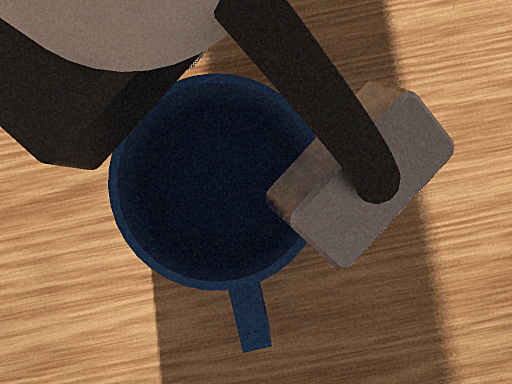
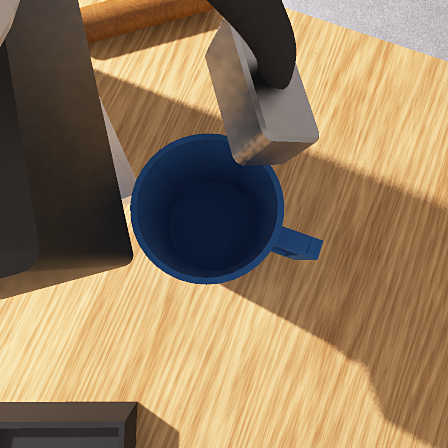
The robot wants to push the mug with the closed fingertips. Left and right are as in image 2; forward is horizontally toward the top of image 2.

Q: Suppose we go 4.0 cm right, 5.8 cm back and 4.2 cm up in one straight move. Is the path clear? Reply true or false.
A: false
